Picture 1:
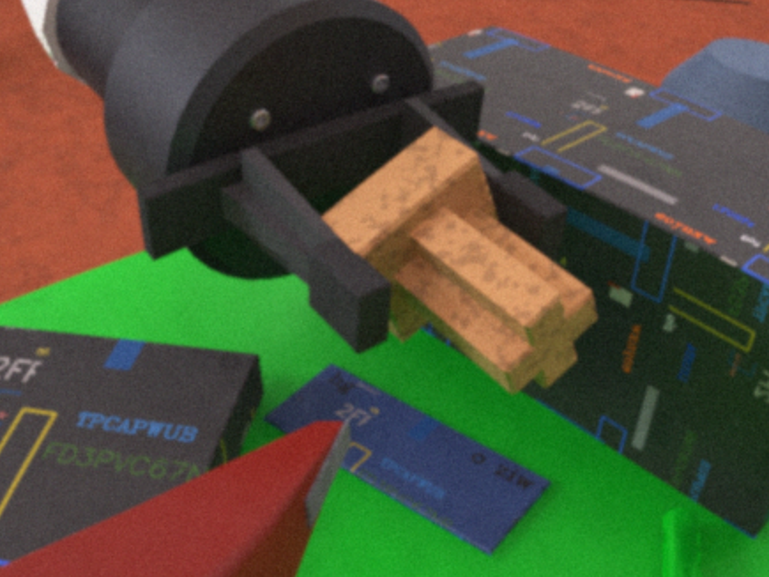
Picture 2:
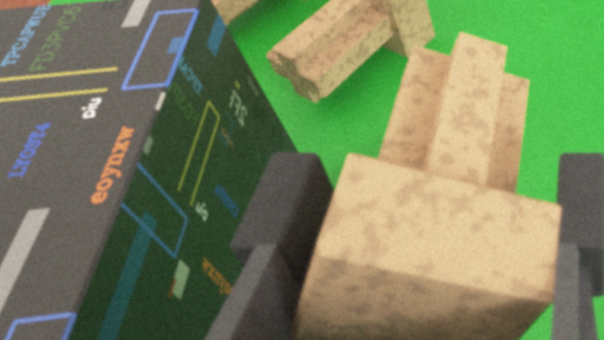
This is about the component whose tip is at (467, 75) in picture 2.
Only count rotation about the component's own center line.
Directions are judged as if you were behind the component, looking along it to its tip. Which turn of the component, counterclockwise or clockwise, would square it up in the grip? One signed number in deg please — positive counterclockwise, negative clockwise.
+24
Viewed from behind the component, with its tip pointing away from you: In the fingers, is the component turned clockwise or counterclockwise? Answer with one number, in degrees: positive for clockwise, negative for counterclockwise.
+24
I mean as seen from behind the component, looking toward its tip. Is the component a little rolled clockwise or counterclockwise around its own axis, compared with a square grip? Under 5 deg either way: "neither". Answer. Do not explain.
clockwise
